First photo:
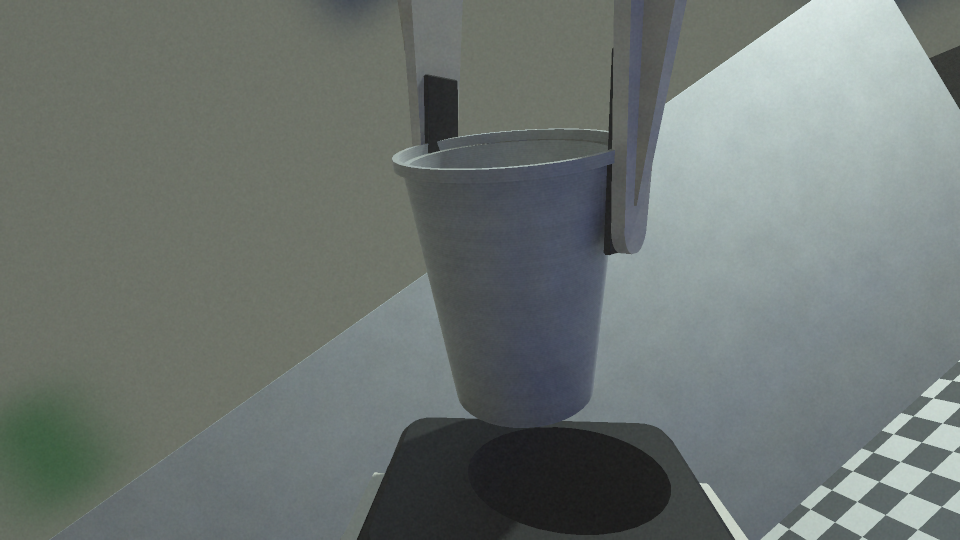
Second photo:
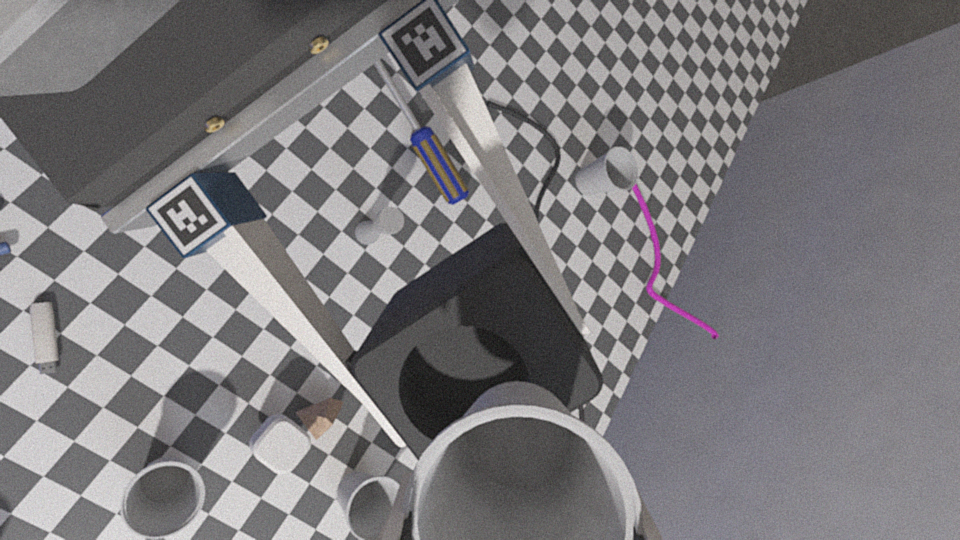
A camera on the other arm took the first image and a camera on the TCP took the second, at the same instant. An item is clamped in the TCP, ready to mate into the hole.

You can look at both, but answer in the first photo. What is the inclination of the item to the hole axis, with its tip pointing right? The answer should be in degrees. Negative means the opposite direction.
4
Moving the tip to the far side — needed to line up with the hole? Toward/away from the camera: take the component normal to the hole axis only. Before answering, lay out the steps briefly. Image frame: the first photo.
The first photo: tip at (524, 385), hole at (566, 471)
The second photo: tip at (518, 435), hole at (464, 389)
Let g be the gap along the axis, d the offset away from the first photo's camera, and s the offset to the right in the first photo
s ≈ -9.0 mm
In the first photo it looks 16.6 mm out along the axis: 0.87 g + 0.49 d + 0.02 s = 16.6
In the second photo it looks 15.6 mm across the axis (right is positive): 0.58 d - 0.82 s = 15.6
Solving: g = 11.3 mm, d = 14.2 mm
So: no
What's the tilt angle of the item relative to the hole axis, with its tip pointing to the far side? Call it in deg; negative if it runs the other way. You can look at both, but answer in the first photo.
12
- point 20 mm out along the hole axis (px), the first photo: (570, 371)
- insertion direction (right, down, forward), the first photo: [-0.01, 0.99, 0.17]
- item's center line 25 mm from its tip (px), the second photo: (519, 470)
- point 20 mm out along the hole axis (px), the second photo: (460, 423)
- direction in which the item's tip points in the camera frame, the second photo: [0.06, -0.01, 1.00]
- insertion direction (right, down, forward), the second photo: [0.02, -0.22, 0.97]
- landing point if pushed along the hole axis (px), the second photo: (516, 415)
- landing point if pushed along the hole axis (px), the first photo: (523, 433)
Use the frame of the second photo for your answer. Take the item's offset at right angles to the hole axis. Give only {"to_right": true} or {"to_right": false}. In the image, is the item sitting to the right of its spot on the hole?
{"to_right": true}
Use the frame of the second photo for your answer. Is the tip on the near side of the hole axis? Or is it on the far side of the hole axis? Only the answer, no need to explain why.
far side
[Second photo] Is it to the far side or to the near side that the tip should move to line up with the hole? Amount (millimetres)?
near side, 8.2 mm
